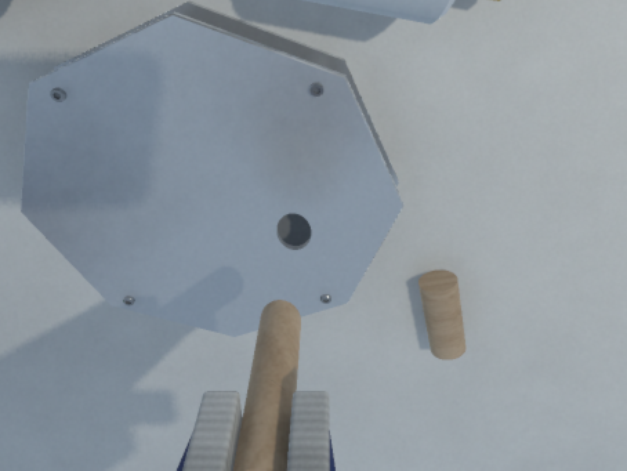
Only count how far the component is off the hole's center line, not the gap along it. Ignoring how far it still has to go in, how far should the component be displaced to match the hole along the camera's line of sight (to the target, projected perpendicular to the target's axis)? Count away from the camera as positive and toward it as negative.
-1.3 mm

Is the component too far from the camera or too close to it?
Too far from the camera, by 1.3 mm.

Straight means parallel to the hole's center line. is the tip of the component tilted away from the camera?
yes

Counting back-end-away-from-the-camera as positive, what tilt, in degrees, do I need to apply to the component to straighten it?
5 degrees
